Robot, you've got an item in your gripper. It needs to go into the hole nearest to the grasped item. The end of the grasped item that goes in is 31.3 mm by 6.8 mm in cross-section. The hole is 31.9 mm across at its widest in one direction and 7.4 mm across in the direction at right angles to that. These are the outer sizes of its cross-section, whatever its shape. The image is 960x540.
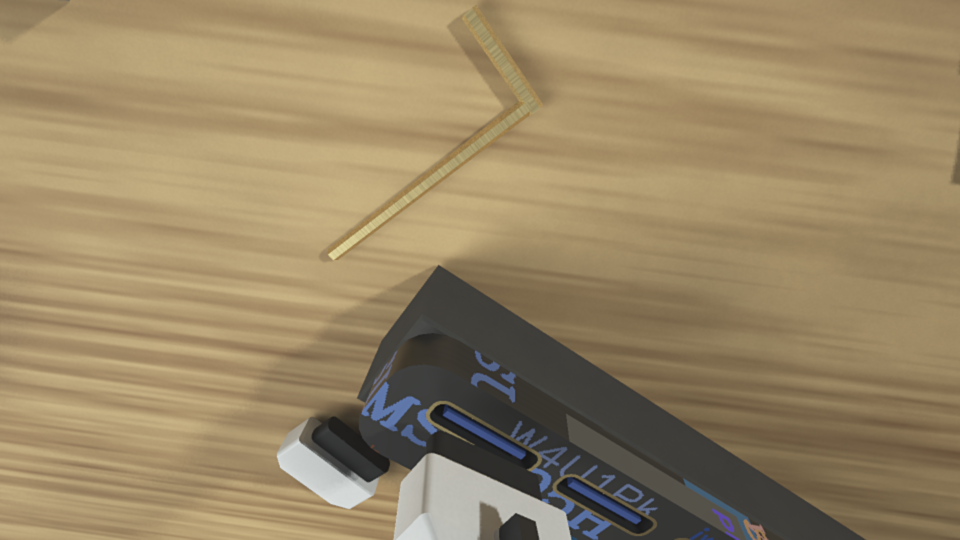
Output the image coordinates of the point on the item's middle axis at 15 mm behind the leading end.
[486, 517]
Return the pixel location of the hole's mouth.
[484, 438]
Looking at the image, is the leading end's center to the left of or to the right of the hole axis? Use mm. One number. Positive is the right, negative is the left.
0
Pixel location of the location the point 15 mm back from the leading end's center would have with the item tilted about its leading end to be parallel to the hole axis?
[479, 517]
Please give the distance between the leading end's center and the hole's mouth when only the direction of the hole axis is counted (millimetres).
7 mm
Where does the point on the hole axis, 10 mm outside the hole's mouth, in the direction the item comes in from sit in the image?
[482, 470]
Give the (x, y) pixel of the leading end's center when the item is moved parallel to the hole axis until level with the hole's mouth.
[485, 438]
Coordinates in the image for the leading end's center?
[484, 460]
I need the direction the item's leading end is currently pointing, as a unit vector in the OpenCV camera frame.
[-0.04, -0.47, 0.88]
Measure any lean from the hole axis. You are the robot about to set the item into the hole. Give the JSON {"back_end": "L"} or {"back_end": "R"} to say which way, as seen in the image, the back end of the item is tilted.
{"back_end": "R"}
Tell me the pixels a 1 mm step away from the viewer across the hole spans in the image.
2.8
